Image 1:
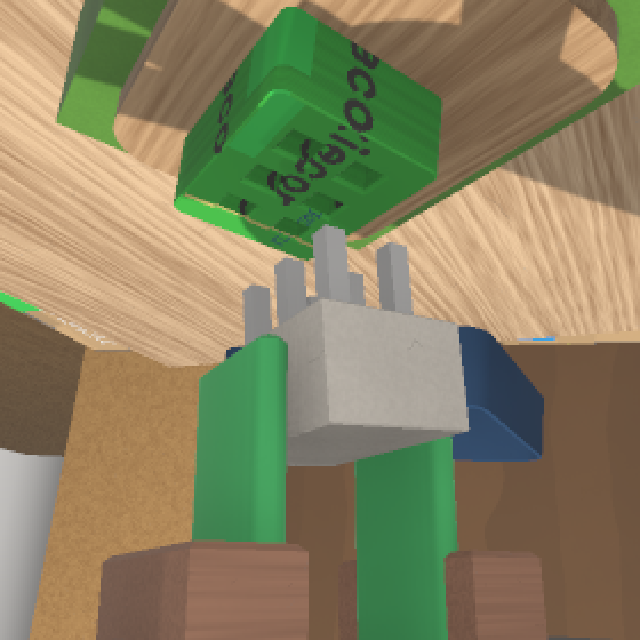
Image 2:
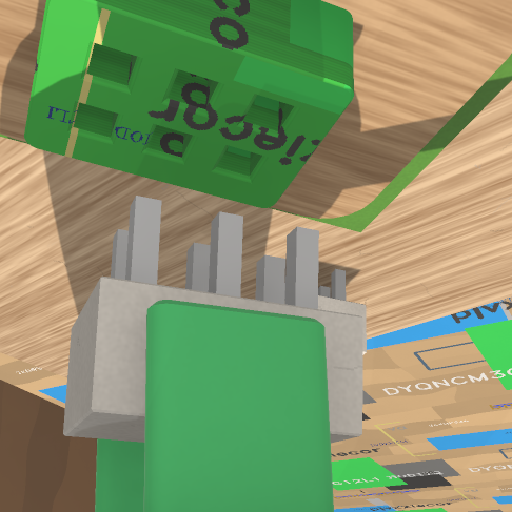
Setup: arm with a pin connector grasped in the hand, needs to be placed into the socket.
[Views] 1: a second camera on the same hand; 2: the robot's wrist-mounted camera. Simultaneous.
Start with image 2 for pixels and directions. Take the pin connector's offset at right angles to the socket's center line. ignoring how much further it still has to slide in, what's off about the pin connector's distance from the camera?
it's too far
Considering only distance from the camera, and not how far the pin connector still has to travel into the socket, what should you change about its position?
Move it closer to the camera
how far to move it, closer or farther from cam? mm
closer, 5 mm
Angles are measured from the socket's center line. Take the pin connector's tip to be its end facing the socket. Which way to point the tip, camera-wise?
Away from the camera.
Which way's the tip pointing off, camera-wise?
Toward the camera.
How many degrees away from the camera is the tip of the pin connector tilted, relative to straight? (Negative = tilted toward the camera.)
-10°
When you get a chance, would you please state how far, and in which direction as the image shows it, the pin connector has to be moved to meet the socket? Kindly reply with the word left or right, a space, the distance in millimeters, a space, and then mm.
left 6 mm
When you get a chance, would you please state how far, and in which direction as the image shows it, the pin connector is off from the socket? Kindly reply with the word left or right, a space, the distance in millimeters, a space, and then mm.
right 6 mm
